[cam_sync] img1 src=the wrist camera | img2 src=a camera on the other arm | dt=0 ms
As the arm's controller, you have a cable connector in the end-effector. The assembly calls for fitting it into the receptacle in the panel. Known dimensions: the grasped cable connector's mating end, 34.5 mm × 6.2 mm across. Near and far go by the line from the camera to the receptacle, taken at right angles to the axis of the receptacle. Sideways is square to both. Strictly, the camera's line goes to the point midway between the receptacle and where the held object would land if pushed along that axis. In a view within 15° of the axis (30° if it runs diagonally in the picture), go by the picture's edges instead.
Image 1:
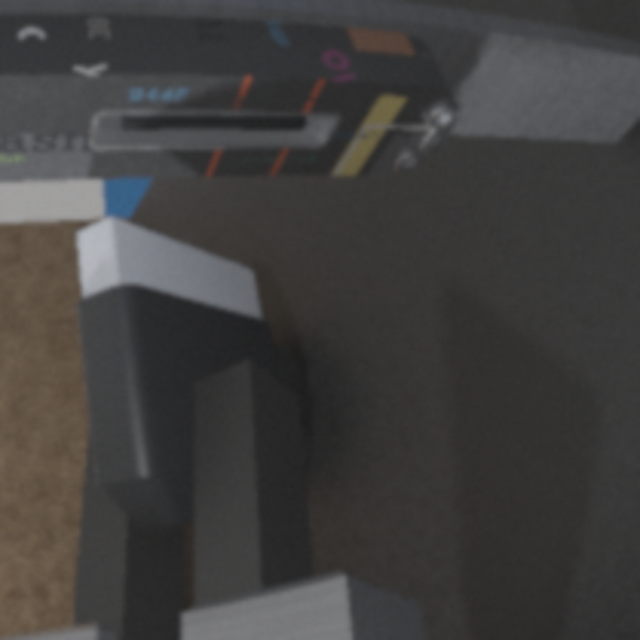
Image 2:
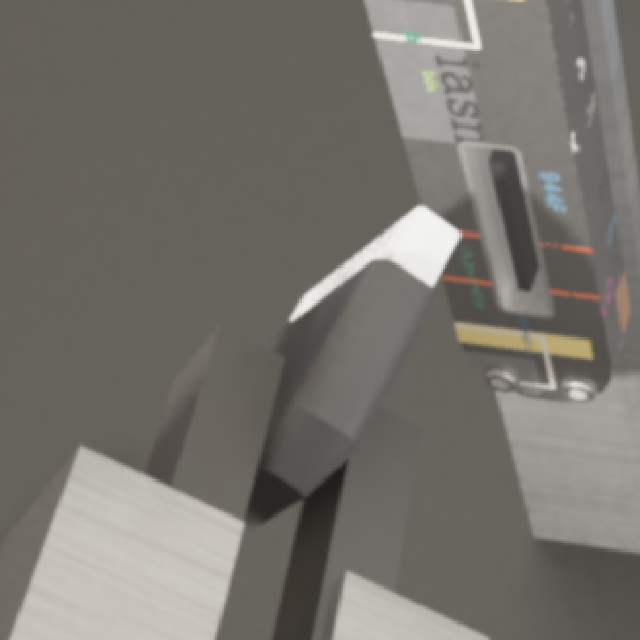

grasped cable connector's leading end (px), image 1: [174, 253]
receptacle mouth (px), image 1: [219, 130]
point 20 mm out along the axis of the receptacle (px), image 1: [249, 251]
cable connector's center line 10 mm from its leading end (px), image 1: [184, 318]
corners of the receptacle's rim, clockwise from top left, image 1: [99, 114], [338, 117], [321, 145], [93, 146]
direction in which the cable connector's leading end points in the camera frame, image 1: [-0.16, -0.92, 0.36]
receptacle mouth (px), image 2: [508, 234]
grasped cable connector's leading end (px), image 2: [380, 265]
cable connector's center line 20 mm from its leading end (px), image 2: [310, 386]
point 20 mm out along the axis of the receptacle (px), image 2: [466, 352]
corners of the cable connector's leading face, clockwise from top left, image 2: [304, 295], [421, 204], [462, 233], [342, 320]
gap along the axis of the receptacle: 12 mm
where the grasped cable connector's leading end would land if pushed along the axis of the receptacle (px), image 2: [409, 193]
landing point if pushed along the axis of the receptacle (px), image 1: [161, 182]
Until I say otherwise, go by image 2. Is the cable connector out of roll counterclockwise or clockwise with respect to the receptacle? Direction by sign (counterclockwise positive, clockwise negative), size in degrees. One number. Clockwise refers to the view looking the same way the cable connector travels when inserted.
-40
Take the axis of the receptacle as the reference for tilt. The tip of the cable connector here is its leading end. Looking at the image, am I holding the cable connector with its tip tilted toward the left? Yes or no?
No
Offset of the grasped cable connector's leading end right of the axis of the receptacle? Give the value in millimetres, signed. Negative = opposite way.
-14
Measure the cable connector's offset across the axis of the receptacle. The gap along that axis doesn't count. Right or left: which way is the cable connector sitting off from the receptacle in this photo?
left
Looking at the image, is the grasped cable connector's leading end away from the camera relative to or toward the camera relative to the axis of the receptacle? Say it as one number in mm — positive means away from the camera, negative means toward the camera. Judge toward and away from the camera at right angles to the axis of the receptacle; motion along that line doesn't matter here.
-1
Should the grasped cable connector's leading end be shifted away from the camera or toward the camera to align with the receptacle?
away
